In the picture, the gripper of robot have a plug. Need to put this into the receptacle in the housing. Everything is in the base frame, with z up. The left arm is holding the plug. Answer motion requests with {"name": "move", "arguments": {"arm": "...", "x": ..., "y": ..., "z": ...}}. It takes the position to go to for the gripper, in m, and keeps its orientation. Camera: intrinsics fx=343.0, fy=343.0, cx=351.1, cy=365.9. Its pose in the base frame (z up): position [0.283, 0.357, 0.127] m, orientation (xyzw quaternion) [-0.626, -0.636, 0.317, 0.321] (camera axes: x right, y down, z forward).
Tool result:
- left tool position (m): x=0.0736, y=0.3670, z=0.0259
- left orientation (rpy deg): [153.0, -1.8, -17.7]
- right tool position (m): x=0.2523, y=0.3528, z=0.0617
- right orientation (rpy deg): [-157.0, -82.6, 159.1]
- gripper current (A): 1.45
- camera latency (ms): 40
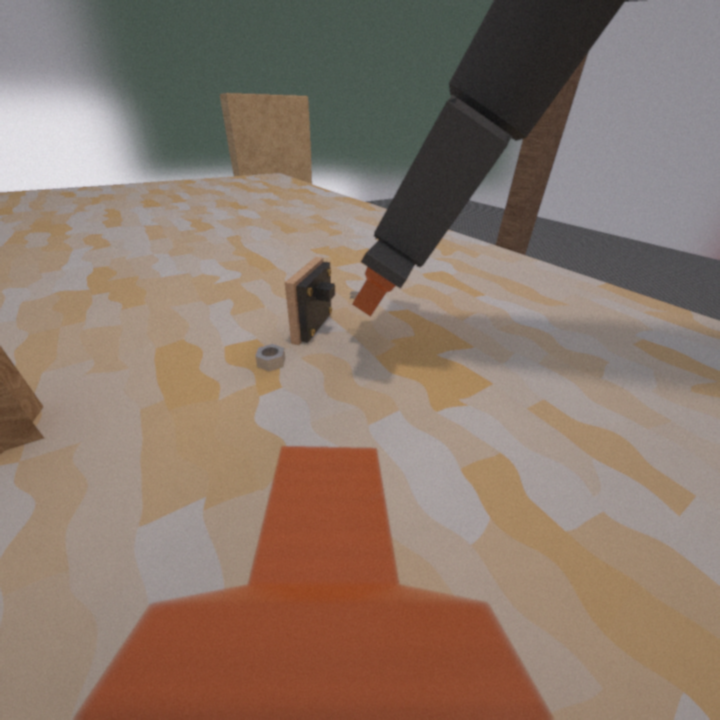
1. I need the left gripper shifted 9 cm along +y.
{"name": "move", "arguments": {"arm": "left", "x": 0.0736, "y": 0.4570, "z": 0.0259}}
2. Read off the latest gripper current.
1.45 A
